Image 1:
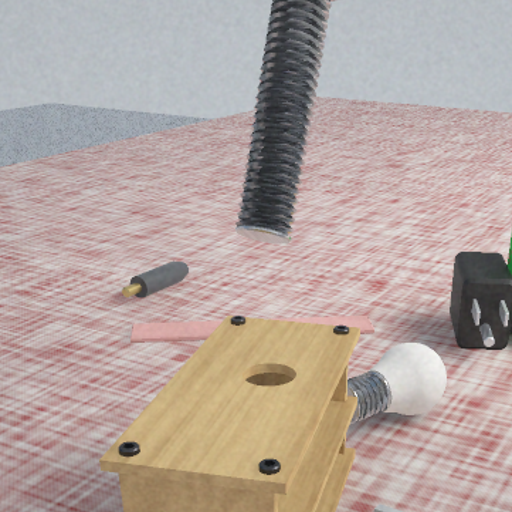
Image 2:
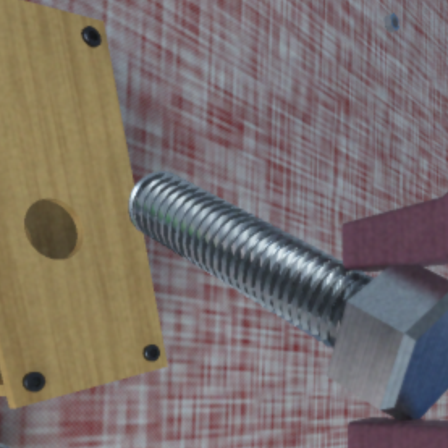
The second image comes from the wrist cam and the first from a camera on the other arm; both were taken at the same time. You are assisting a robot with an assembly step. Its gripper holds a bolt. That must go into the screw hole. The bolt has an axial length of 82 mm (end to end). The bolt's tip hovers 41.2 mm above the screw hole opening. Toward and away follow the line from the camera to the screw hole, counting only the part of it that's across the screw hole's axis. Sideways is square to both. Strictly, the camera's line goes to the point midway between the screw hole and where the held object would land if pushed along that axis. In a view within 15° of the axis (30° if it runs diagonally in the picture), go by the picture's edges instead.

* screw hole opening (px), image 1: (269, 374)
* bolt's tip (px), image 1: (262, 237)
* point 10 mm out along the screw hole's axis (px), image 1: (268, 343)
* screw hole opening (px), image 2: (55, 229)
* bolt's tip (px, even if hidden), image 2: (157, 202)
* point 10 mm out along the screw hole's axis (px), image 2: (77, 224)
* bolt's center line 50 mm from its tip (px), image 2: (310, 289)
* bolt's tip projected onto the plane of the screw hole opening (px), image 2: (55, 223)
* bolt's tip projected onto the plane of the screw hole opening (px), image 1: (266, 376)
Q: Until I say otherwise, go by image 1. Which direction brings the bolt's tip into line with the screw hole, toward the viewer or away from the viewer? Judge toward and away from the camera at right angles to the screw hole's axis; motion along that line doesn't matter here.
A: away
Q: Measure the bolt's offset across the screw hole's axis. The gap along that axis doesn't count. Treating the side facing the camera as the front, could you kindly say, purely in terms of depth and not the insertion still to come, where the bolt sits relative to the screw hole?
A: In front of it
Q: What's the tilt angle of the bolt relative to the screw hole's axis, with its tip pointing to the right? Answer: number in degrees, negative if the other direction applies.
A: -11
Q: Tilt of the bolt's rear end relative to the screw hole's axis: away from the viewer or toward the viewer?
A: away
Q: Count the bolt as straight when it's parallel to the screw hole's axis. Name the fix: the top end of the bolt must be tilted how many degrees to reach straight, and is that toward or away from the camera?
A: 25 degrees toward the camera
